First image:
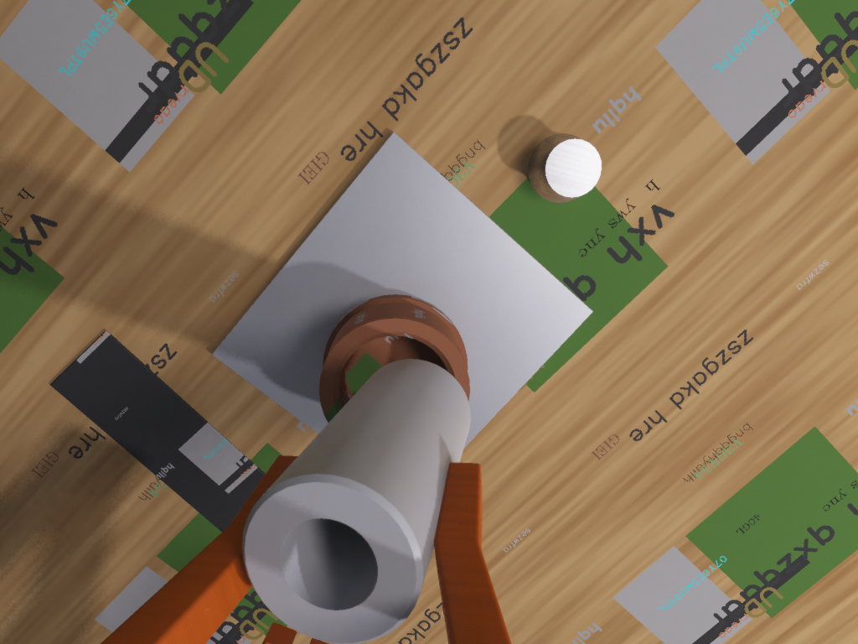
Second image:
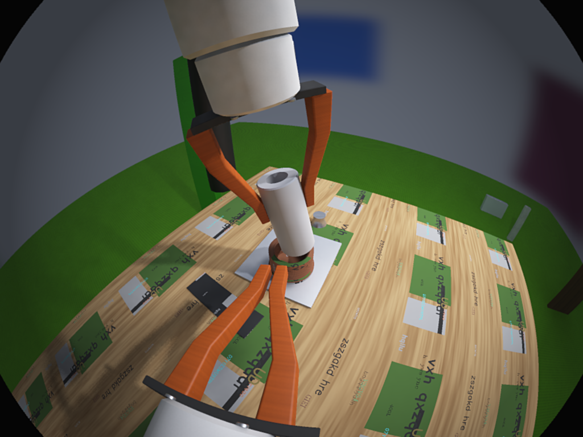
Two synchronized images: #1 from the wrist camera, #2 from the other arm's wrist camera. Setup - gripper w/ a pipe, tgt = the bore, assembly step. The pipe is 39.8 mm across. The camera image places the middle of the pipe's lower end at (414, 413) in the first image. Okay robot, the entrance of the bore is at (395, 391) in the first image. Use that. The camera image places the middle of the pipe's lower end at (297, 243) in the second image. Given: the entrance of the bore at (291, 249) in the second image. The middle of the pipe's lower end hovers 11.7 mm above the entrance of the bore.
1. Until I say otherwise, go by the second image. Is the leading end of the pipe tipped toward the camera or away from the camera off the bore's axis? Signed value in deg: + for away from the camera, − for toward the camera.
1
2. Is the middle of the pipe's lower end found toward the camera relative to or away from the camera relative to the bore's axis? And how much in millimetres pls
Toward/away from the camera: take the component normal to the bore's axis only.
toward, 2 mm
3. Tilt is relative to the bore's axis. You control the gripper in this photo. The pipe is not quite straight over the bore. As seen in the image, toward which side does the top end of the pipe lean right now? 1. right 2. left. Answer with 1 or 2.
2
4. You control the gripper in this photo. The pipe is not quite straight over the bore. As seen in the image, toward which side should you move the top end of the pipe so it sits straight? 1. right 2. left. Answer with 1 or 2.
1
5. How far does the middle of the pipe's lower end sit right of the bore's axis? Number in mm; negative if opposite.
7
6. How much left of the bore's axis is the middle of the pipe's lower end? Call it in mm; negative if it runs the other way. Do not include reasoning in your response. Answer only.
-7
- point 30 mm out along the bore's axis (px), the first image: (393, 425)
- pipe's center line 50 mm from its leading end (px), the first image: (375, 481)
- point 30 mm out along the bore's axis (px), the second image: (290, 230)
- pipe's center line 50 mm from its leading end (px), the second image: (286, 209)
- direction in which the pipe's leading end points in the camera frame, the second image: [0.23, 0.76, 0.61]
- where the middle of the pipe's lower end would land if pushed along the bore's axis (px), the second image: (297, 250)
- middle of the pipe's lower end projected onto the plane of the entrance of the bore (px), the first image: (413, 401)
